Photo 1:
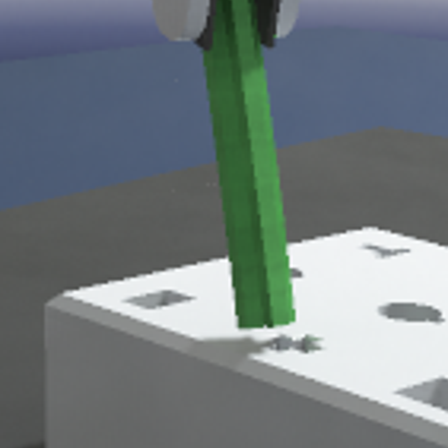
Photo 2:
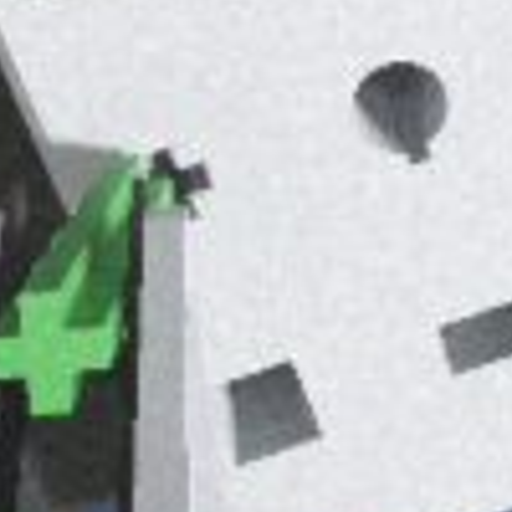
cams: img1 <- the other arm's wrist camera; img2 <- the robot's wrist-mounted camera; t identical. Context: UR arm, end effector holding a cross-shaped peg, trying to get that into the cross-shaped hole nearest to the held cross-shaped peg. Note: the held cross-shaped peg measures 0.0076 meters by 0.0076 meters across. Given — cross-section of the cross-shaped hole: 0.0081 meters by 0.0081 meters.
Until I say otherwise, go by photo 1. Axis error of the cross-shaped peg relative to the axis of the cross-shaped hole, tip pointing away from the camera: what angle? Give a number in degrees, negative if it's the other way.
-12

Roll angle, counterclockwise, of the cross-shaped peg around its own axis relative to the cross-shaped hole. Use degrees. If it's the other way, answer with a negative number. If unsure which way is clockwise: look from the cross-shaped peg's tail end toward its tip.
-14

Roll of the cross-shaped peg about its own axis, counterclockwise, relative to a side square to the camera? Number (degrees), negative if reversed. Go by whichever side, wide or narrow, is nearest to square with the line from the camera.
+30

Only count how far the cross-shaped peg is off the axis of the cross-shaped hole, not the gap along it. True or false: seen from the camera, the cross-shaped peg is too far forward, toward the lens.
True

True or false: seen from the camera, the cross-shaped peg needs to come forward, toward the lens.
False

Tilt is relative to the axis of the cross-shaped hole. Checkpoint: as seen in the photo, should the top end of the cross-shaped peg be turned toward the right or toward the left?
right

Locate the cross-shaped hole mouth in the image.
(291, 342)

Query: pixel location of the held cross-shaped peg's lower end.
(267, 325)

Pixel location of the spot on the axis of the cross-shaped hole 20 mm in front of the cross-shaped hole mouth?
(296, 196)

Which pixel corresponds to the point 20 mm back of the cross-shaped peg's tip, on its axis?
(248, 176)

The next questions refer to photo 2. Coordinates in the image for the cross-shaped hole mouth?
(168, 189)

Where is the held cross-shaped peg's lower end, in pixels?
(132, 194)

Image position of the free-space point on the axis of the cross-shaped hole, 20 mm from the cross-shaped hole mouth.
(164, 280)

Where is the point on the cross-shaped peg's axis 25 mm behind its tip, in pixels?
(106, 240)

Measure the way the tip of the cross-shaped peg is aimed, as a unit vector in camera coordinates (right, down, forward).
[0.02, -0.08, 1.00]

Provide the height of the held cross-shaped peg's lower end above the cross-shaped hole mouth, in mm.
2

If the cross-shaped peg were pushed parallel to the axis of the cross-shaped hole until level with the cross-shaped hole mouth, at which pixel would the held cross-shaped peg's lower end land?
(133, 183)

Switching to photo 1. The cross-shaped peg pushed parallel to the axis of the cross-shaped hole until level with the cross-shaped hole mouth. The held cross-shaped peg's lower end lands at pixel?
(266, 343)

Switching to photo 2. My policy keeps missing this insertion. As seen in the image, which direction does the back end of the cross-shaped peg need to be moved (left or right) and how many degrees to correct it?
Right, 4 degrees

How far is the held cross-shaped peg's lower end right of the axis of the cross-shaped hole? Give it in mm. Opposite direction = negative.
-4
